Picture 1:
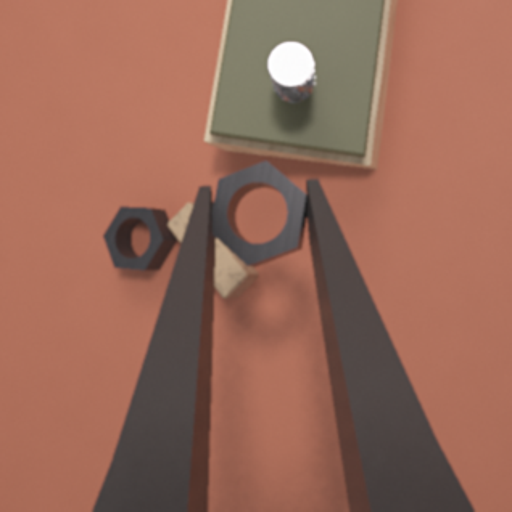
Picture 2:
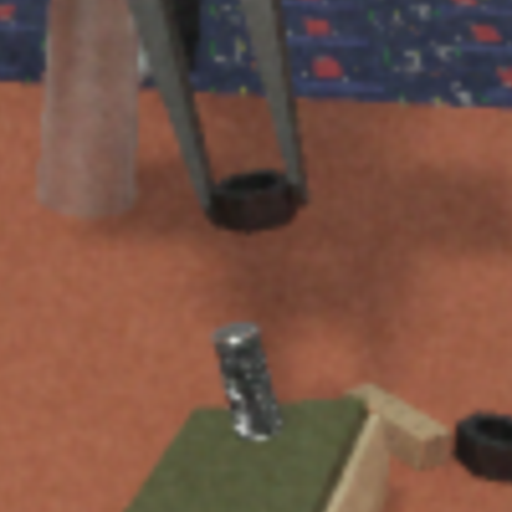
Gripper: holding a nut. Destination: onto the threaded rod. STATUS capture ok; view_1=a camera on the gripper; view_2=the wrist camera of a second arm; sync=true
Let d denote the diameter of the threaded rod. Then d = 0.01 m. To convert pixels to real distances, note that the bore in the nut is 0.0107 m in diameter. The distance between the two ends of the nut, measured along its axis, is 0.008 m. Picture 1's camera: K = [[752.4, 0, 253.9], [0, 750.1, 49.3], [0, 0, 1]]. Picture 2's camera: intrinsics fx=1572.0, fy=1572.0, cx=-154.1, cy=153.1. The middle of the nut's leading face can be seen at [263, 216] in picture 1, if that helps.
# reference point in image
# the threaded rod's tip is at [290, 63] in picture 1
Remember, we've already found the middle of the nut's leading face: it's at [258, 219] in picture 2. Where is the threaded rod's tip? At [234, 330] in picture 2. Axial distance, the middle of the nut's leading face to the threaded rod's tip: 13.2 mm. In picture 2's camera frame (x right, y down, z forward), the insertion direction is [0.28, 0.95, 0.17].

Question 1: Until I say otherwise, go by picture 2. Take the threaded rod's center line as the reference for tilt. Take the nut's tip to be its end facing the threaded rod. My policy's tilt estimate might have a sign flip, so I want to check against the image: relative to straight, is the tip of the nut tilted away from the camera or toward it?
The tip is tilted away from the camera.
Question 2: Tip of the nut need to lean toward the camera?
Yes
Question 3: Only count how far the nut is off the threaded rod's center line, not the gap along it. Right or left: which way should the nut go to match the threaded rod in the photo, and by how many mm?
Left, 10 mm
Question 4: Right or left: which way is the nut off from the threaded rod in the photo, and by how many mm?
Right, 10 mm
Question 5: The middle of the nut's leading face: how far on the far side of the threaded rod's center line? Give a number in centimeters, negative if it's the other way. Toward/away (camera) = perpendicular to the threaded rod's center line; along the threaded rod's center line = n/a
3.1
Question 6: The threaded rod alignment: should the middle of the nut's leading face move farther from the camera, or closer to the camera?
closer
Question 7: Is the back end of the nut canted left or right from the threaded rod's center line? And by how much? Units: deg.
4° right
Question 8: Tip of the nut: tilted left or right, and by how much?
Left by 4°
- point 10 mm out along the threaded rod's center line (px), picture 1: [289, 53]
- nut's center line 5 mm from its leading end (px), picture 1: [259, 214]
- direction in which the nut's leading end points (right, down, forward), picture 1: [0.16, 0.30, 0.94]
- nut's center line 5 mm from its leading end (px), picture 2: [254, 197]
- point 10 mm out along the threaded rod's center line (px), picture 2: [222, 284]
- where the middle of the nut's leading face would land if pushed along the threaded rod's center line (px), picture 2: [272, 275]
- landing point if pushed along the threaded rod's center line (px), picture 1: [268, 217]
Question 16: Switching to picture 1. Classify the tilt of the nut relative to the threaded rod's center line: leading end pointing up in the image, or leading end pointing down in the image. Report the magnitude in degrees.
5° down
